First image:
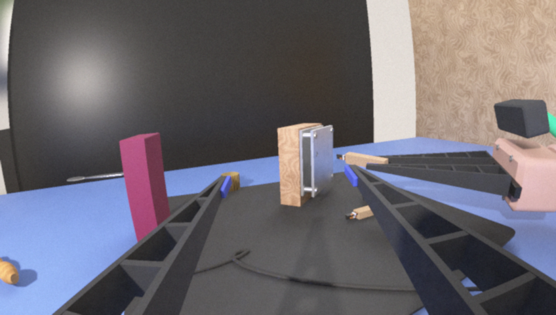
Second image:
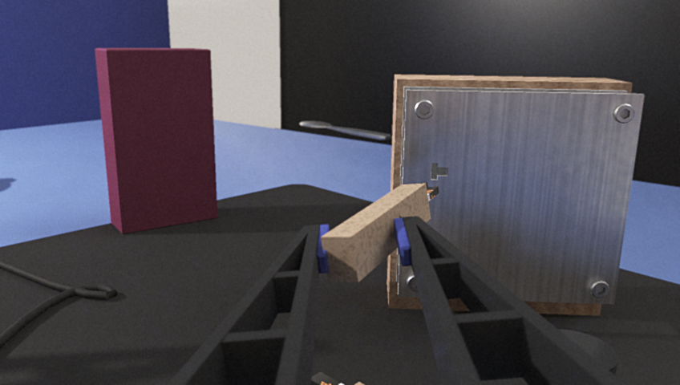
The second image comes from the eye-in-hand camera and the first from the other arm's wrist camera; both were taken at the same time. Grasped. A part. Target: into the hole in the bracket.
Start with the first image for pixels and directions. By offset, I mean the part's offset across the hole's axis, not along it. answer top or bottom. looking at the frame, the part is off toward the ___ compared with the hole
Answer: bottom
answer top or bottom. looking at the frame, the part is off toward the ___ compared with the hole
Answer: bottom
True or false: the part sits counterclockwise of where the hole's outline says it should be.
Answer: True.
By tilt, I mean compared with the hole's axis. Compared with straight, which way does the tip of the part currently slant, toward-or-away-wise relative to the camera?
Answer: Away from the camera
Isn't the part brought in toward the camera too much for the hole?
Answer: Yes
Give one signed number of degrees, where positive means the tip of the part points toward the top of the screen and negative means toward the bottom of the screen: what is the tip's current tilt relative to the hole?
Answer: 6
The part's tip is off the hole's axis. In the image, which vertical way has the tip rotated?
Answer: Up
